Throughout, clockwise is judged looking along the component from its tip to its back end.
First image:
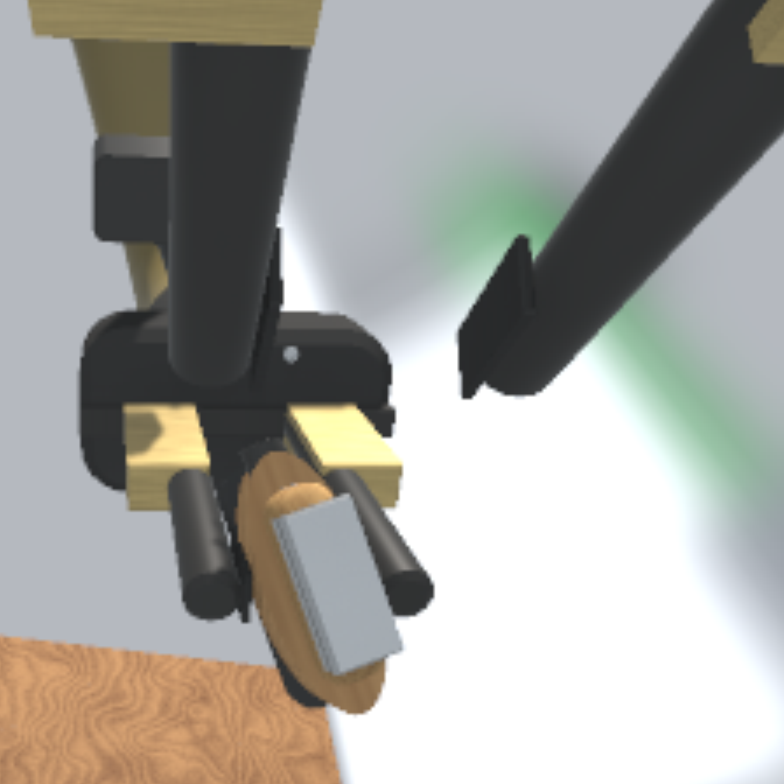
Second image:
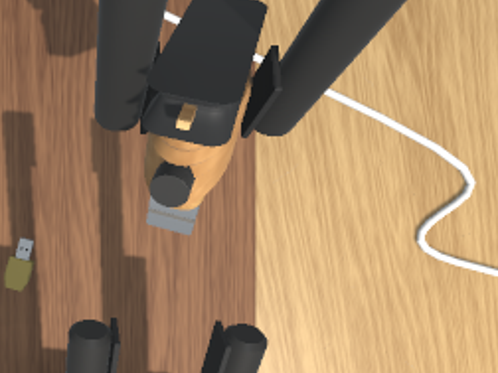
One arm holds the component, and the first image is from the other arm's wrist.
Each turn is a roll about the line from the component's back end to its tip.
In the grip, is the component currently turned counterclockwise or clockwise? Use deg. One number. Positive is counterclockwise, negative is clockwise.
19
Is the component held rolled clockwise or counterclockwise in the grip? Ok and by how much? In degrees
Counterclockwise, 19°
